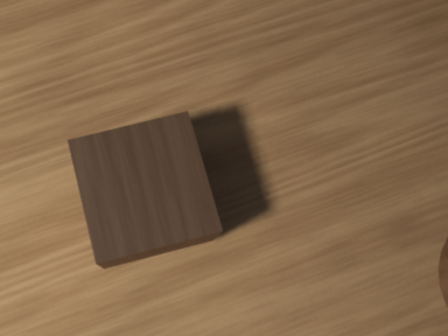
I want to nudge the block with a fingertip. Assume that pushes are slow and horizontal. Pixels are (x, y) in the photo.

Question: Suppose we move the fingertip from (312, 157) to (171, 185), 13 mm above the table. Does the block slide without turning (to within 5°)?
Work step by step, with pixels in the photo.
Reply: In the photo, it goes mostly left.
The center of mass is at (144, 192).
The push's line passes through the center of mass.
Pushing left, through the center of mass, slides it with almost no turn.
Answer: Yes.
